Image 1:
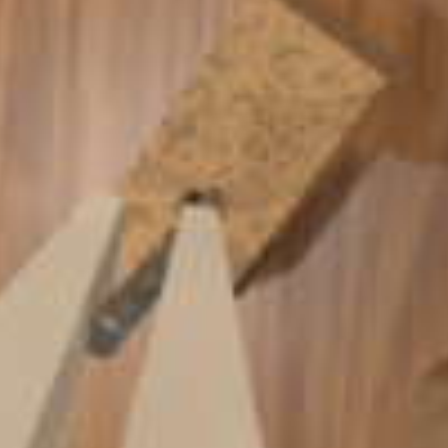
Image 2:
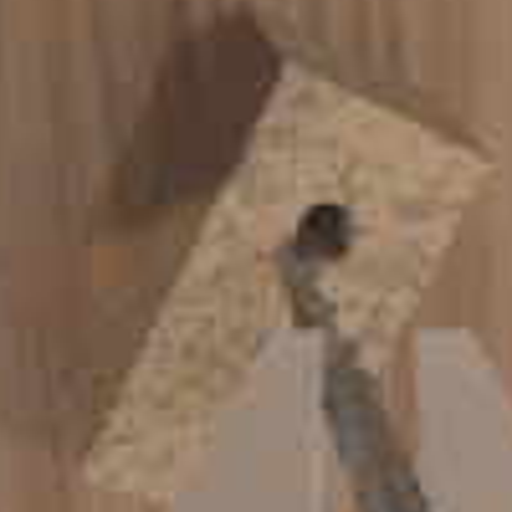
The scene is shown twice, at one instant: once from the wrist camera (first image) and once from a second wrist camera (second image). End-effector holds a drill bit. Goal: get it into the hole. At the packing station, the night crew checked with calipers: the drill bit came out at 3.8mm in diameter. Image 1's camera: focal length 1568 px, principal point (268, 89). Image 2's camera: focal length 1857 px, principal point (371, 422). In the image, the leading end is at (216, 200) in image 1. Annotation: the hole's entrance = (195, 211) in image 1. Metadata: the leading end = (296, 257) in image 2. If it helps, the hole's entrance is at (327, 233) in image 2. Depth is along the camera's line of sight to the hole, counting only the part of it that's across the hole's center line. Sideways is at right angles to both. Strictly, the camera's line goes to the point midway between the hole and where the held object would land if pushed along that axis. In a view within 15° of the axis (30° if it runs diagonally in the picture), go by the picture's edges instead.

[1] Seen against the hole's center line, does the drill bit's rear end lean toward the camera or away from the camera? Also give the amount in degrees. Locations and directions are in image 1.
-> Toward, 1 degree
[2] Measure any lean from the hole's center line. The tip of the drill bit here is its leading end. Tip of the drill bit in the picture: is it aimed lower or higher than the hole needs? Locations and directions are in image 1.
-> higher
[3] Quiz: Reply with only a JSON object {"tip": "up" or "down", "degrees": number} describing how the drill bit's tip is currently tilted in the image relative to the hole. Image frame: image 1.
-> {"tip": "up", "degrees": 5}
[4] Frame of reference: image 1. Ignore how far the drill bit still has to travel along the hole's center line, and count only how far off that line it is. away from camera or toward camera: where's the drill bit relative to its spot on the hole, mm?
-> toward camera, 3.2 mm
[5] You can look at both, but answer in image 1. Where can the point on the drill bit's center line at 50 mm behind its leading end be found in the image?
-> (113, 323)
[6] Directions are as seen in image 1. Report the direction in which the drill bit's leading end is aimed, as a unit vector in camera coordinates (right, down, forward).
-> [0.16, -0.16, 0.97]
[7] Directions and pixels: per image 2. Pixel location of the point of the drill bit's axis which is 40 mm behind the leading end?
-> (368, 445)
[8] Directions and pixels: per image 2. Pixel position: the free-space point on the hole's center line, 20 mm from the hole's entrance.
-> (382, 325)
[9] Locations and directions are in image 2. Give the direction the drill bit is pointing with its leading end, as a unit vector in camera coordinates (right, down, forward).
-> [-0.15, -0.37, 0.92]
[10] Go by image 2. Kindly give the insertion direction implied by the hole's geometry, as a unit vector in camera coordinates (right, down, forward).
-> [-0.22, -0.42, 0.88]
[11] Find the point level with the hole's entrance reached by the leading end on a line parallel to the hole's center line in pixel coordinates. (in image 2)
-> (295, 256)
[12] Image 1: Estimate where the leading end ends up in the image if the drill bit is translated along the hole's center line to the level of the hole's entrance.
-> (217, 200)
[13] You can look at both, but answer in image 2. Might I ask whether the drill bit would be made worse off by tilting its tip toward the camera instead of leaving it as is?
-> No
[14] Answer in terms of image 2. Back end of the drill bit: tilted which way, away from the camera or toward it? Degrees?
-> Toward the camera, 5°
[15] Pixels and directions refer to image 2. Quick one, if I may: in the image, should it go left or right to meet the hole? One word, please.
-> right
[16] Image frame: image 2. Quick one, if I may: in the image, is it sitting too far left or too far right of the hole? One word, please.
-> left
